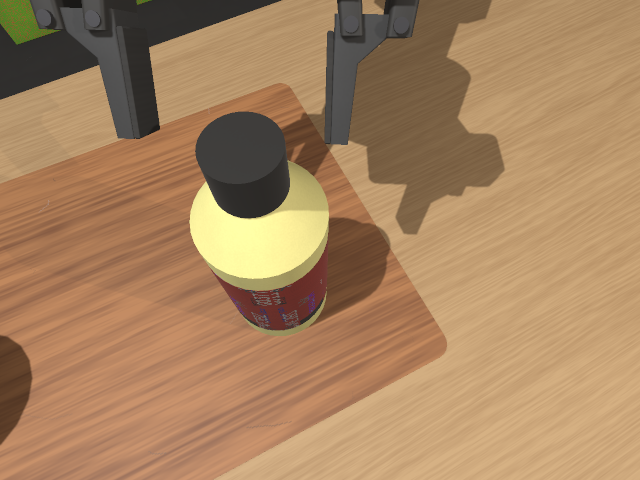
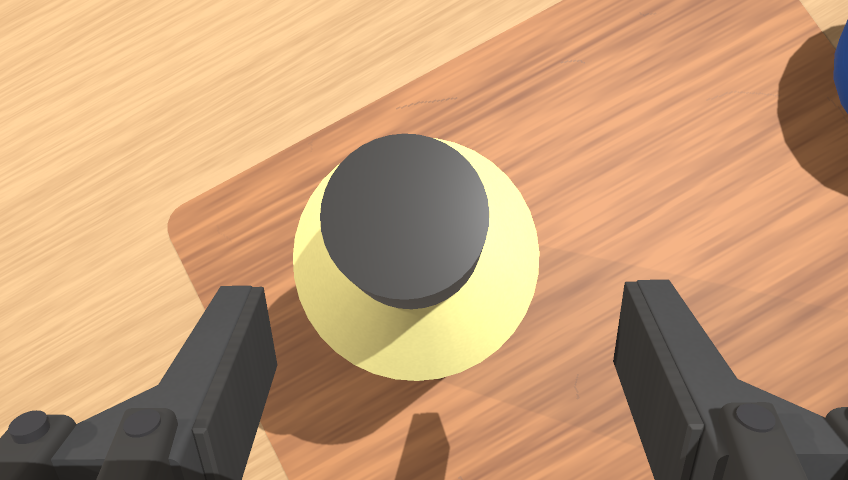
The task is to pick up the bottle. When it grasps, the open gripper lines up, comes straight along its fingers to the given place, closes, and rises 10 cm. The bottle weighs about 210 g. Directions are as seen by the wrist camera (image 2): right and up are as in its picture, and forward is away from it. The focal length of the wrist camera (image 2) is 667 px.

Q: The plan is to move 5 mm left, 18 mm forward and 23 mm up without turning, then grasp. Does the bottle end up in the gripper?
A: Yes

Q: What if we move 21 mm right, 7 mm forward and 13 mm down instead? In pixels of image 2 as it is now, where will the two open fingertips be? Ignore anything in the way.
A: (387, 388) and (715, 384)

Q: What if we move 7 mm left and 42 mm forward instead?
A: (282, 304) and (541, 301)

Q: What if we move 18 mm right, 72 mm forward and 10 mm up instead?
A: (390, 259) and (608, 256)

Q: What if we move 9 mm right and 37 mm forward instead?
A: (343, 306) and (609, 302)

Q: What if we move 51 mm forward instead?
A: (315, 301) and (560, 297)

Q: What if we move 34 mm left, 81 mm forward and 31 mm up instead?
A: (221, 189) and (429, 186)
